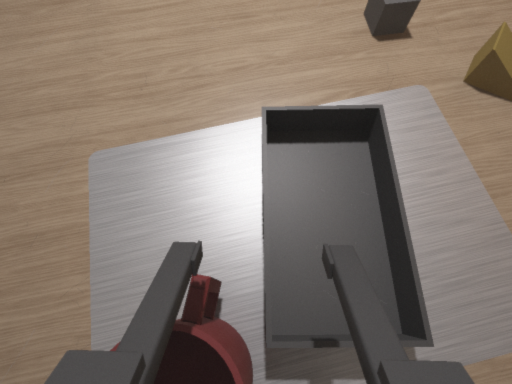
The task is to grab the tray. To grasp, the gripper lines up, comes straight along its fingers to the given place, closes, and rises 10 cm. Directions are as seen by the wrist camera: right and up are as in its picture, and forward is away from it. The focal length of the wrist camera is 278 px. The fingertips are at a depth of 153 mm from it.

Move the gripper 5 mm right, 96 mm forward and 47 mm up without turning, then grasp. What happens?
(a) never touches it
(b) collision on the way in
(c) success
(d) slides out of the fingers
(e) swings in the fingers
c

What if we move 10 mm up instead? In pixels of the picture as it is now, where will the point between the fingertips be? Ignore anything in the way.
(262, 231)

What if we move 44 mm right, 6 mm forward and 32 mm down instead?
(338, 303)
